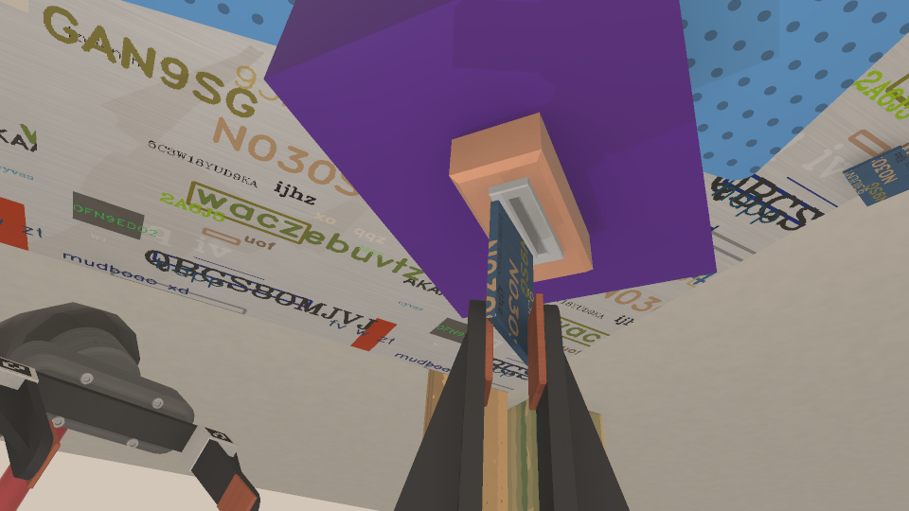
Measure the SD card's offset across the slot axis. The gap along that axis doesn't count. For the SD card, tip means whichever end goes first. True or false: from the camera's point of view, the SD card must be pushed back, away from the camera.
True
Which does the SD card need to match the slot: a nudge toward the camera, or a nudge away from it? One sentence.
It needs a nudge away from the camera.
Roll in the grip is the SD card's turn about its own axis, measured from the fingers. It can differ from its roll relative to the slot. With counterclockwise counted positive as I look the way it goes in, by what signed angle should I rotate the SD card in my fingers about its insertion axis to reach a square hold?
-28°
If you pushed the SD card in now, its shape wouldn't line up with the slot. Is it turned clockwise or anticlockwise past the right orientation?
It's turned anticlockwise past it.
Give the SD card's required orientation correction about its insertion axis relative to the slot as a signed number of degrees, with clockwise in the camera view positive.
2°
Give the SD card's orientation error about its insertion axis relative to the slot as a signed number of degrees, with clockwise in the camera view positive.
-2°
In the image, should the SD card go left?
No
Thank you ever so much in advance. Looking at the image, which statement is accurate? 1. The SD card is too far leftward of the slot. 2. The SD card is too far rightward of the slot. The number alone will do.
1
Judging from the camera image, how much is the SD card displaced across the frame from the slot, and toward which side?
4 mm toward the left
